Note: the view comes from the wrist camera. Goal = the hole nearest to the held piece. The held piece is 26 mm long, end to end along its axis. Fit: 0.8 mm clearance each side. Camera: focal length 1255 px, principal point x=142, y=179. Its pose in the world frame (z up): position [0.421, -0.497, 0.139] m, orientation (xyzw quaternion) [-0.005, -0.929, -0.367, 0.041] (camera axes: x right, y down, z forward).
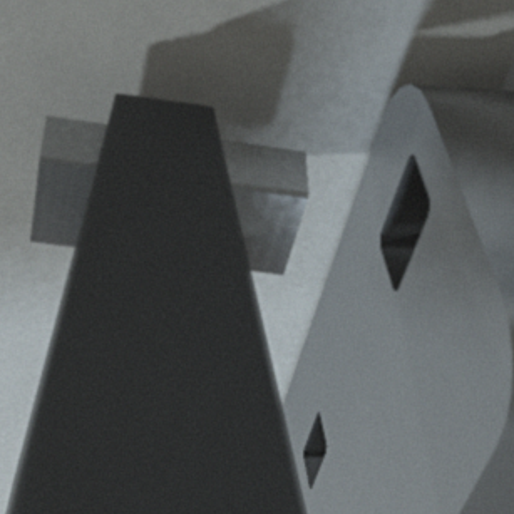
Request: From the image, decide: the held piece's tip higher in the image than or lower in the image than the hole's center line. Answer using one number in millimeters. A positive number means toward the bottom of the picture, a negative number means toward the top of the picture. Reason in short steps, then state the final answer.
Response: Tip at x=293, y=214, hole at x=403, y=223
Gap along the axis ≈ 12.4 mm
Pushed straight in, it lands at x=409, y=219
Its miss has a component of 4.7 px toward the top of the picture
Scale that way ≈ 9.57 px/mm
Offset = 4.7 / 9.57 = 0.5 mm
Answer: -0.5
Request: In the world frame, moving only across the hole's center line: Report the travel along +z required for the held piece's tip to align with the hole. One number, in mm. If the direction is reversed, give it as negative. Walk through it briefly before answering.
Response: Move toward the bottom of the picture ≈ 0.5 mm, along [0.08, 0.71, 0.70]
Move to the far side ≈ 1.5 mm, along [0.08, 0.69, -0.72]
z: 0.5 × 0.7 + 1.5 × -0.72 = -0.7 mm
Answer: -0.7
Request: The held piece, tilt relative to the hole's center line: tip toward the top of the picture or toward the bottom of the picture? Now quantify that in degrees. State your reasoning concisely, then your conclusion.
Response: Tip at x=293, y=214
20 mm back along its center line: x=100, y=187
If it were straight, that would be at x=100, y=205
The difference has a component of 18.0 px toward the top of the picture
At about 9.92 px/mm, that's 18.0 / 9.92 = 1.8 mm
Its rear end leans asin(1.8 / 20) = 5° that way, so its tip points toward the bottom of the picture
Answer: Down, 5 degrees
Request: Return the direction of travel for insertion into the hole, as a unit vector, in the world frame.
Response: [-0.99, 0.12, 0.00]
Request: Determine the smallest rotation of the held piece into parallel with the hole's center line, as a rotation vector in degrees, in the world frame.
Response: [-1, -7, 0]
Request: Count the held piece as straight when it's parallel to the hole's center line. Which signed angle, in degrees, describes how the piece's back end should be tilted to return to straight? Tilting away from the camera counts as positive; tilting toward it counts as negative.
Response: -5°
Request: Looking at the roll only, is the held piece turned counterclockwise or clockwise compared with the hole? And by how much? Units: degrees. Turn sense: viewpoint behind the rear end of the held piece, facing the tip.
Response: 0 degrees
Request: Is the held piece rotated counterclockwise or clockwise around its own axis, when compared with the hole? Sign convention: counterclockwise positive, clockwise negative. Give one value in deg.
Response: 0
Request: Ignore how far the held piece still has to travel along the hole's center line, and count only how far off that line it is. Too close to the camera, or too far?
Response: Too close.
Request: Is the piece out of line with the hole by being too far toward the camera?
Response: Yes
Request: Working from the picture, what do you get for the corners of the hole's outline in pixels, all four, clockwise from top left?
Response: x=412, y=147, x=432, y=205, x=395, y=297, x=377, y=239
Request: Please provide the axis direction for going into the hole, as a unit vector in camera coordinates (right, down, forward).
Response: [0.99, 0.05, 0.15]
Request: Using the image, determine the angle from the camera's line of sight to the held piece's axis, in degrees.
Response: 80 degrees
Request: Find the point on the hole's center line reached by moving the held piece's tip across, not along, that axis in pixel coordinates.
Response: x=289, y=218
